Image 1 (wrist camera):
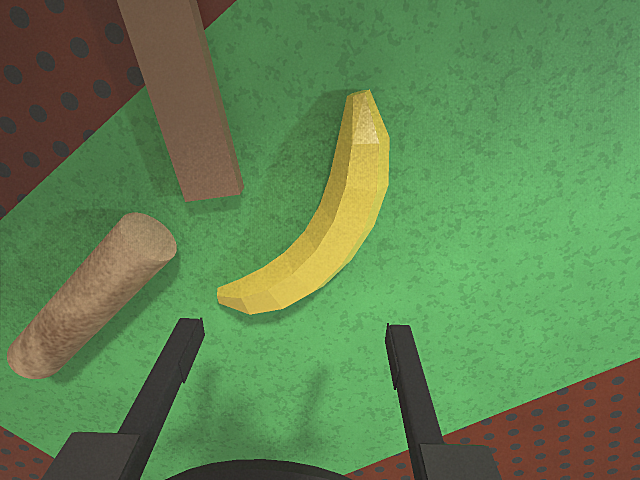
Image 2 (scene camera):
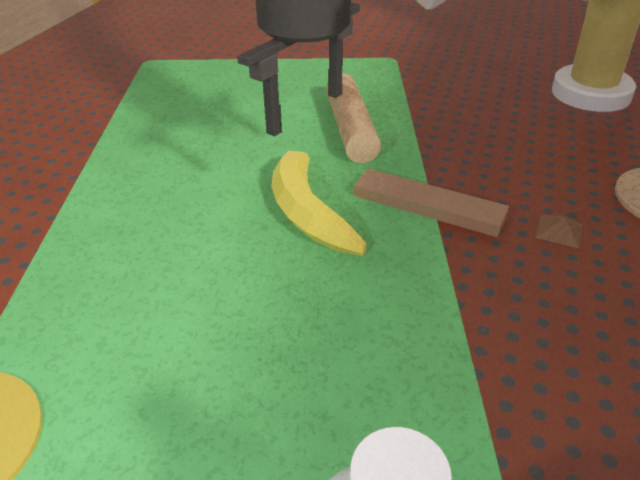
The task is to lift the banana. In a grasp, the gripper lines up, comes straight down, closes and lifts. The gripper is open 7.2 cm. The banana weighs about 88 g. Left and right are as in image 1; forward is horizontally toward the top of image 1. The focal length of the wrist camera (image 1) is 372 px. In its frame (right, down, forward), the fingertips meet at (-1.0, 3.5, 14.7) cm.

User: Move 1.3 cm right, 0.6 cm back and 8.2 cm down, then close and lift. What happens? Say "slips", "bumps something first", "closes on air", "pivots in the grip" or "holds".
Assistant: holds

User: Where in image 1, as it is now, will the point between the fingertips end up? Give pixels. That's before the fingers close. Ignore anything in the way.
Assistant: (327, 244)
